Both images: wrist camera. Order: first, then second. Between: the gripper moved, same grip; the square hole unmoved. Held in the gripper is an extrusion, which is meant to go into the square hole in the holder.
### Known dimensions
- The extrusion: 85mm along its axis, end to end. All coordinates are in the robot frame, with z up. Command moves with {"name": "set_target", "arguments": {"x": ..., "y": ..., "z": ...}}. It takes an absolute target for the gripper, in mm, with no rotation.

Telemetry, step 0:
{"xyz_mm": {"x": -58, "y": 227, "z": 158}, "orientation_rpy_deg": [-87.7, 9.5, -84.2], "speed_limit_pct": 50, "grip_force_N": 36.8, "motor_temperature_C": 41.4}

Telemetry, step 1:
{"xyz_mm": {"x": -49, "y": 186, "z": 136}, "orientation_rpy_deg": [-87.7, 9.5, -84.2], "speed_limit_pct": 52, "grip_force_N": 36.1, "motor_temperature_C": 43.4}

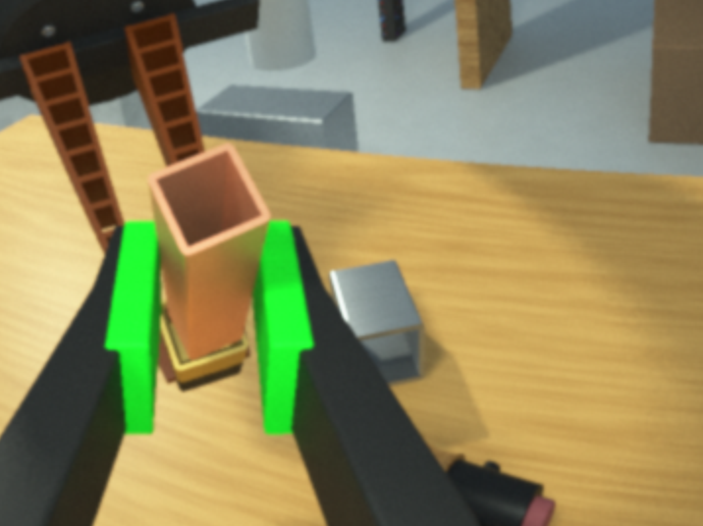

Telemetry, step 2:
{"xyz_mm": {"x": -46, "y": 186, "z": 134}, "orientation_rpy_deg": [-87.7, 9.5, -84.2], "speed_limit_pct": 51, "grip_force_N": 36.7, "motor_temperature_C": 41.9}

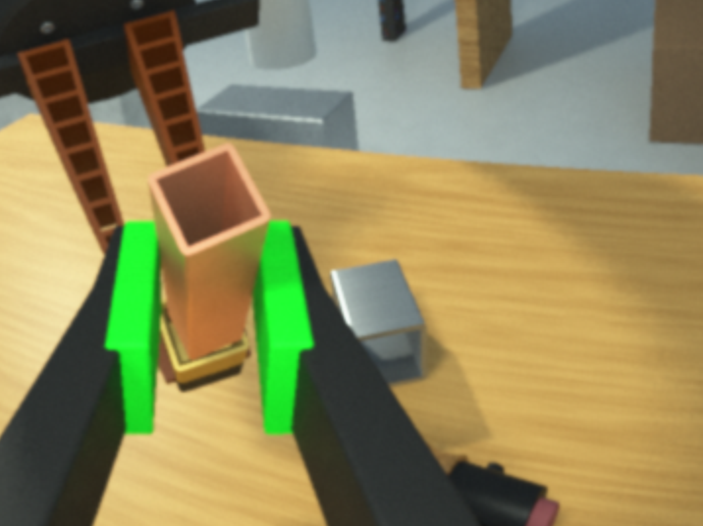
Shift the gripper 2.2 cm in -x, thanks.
{"name": "set_target", "arguments": {"x": -68, "y": 186, "z": 134}}

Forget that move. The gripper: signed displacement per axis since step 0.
{"x": 12, "y": -41, "z": -24}
